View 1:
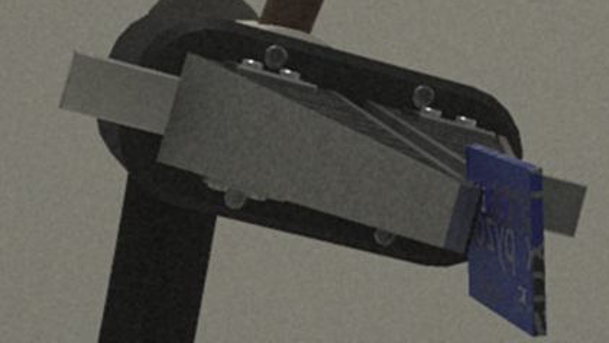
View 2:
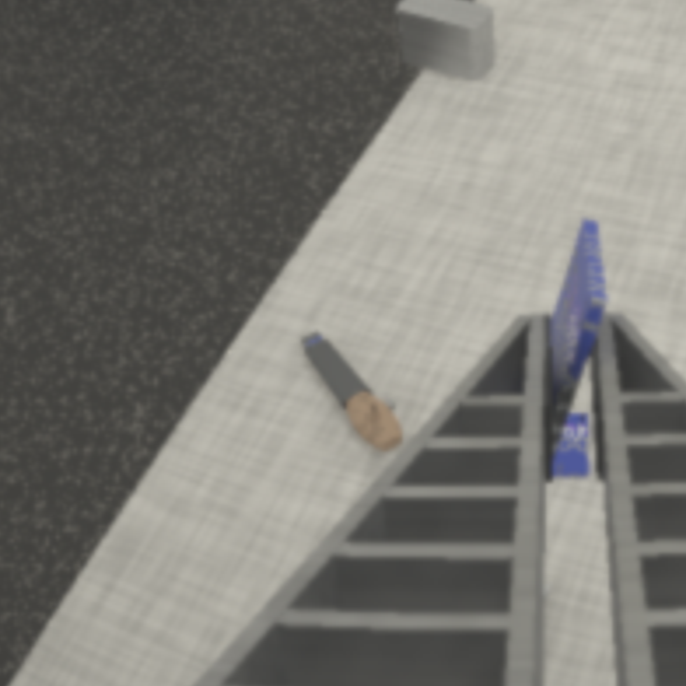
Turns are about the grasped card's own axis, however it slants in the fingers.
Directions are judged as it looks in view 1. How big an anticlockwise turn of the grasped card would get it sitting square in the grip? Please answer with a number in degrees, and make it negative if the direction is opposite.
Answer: -18
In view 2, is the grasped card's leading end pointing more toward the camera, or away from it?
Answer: Away
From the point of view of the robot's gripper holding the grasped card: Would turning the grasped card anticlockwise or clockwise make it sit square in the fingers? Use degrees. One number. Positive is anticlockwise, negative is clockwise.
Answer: 18
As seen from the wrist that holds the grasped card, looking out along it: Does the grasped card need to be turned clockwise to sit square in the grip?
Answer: No
